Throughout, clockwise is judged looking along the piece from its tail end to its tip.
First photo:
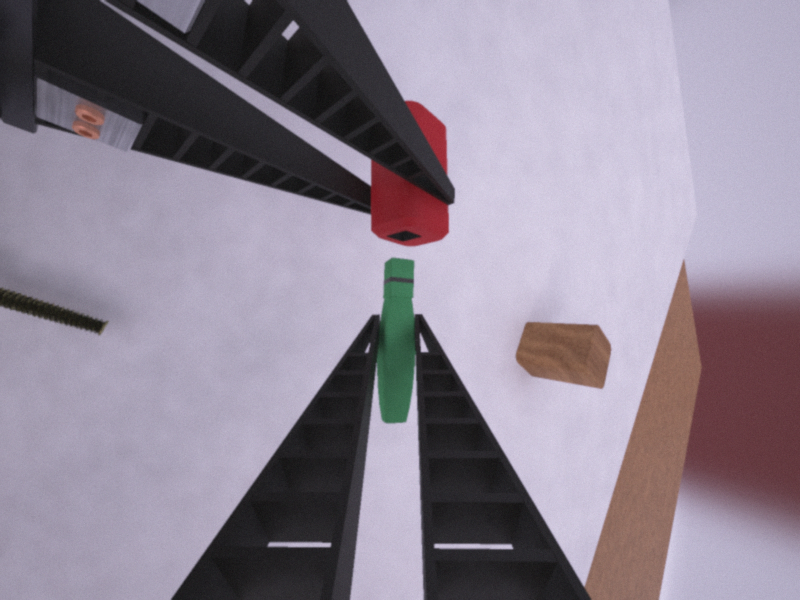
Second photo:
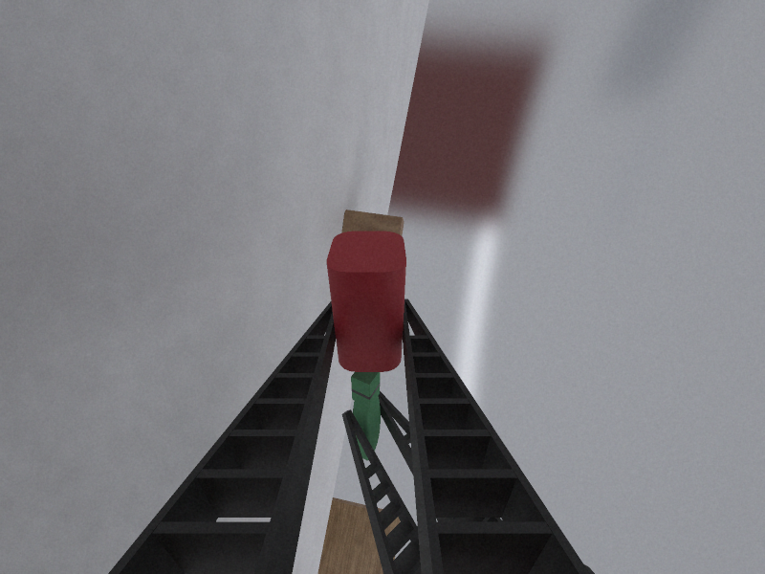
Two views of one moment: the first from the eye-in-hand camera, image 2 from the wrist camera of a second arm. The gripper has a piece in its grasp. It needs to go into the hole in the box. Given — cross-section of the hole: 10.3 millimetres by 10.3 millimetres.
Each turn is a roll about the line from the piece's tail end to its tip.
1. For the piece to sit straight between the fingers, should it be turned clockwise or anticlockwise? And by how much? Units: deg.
22° anticlockwise
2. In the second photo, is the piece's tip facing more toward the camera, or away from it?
Toward
